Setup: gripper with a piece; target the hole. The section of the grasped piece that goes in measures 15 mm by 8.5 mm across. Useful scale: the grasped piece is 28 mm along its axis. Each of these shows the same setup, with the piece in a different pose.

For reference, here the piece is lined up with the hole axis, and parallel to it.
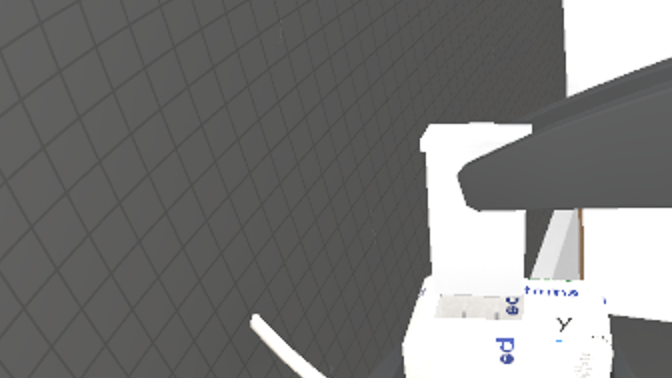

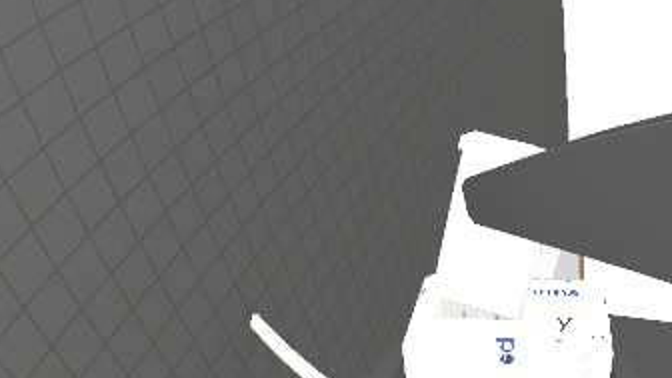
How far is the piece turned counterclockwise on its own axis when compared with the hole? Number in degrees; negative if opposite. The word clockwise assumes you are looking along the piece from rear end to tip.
-9.4
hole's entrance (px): (480, 305)

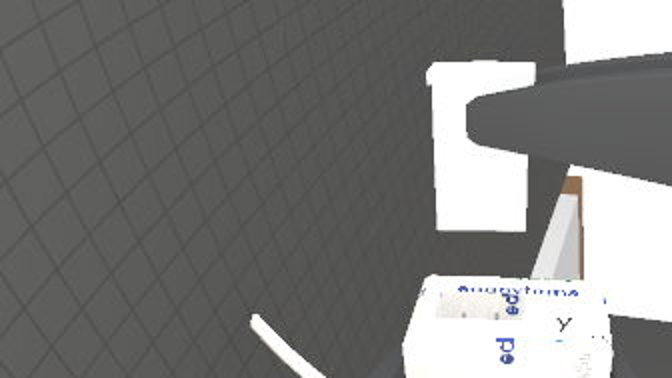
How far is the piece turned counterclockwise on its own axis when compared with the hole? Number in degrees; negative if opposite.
1.5
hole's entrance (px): (480, 305)

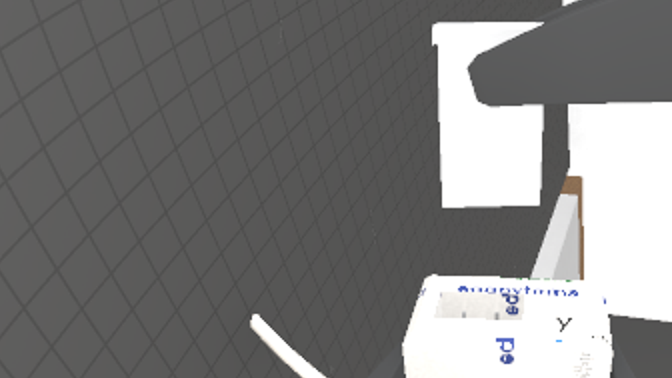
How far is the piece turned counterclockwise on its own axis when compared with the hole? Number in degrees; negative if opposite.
8.0
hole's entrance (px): (480, 305)

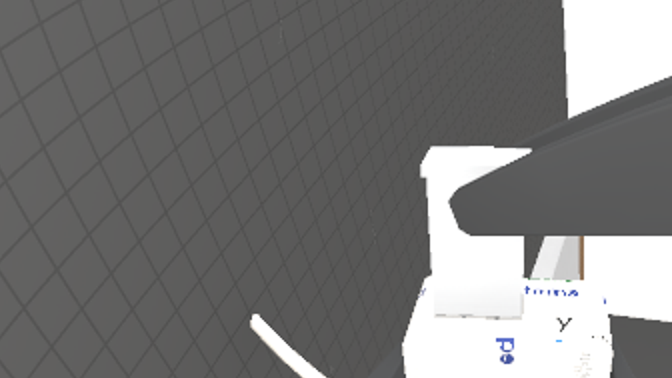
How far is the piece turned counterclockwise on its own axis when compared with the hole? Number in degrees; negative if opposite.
0.0
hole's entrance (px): (480, 305)

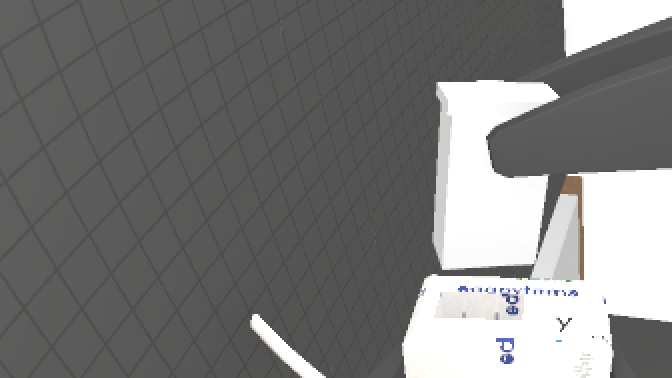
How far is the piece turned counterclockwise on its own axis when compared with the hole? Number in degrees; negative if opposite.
19.0
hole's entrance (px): (480, 305)

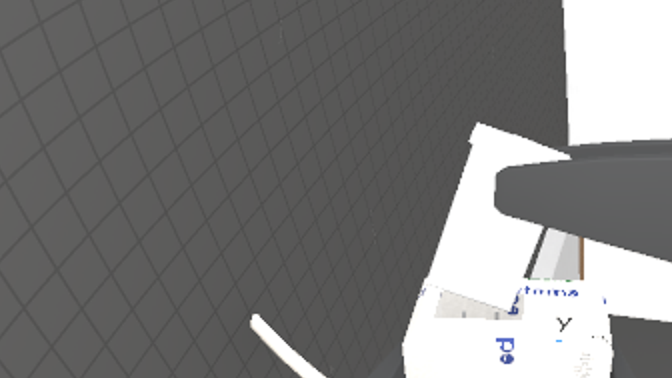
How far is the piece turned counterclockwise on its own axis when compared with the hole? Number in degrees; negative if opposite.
0.0
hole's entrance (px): (480, 305)

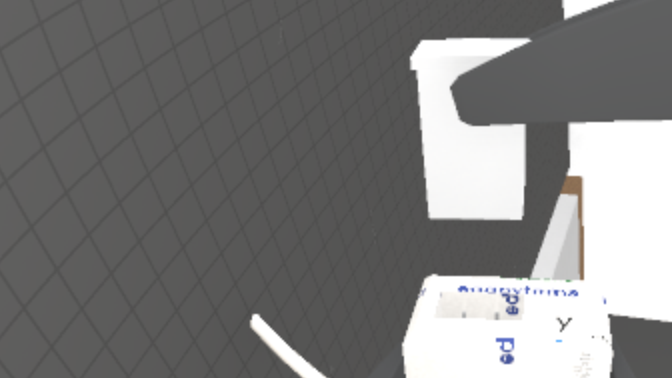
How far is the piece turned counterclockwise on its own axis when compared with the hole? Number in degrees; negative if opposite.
0.0
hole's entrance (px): (480, 305)
